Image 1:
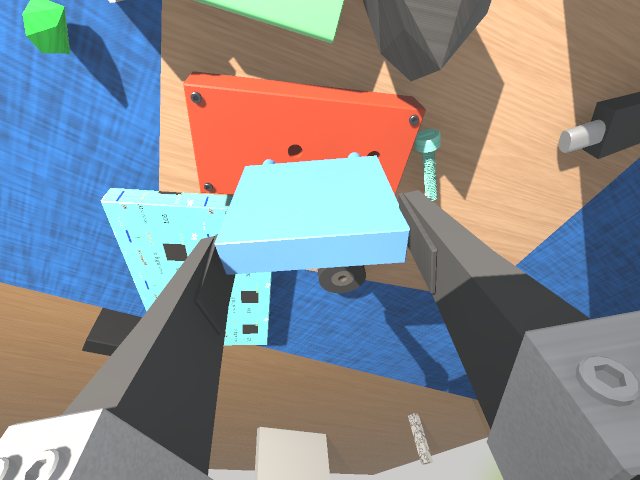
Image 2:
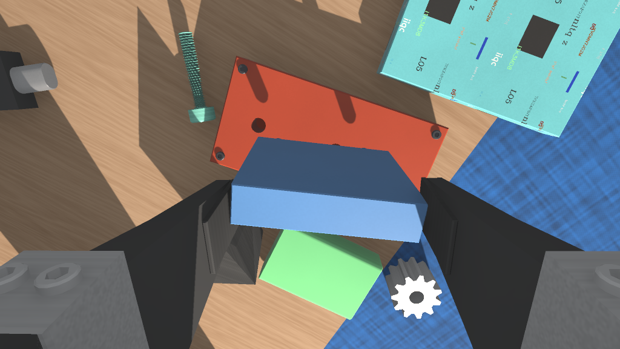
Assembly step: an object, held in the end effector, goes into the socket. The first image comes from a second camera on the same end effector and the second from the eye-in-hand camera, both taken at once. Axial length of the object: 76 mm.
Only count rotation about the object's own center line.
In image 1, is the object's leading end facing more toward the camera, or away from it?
away

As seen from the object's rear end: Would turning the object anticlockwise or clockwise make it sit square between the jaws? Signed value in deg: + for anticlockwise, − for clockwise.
8.2
